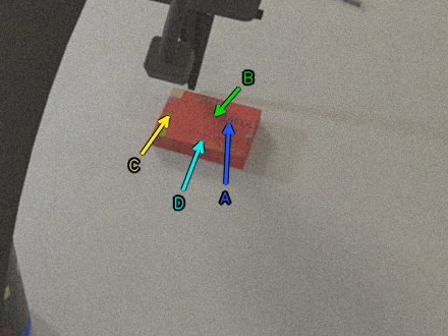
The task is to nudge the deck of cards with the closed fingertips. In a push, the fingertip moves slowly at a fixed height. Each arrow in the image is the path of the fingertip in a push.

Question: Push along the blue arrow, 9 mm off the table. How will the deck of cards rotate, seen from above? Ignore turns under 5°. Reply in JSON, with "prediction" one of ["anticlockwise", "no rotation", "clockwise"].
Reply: {"prediction": "anticlockwise"}
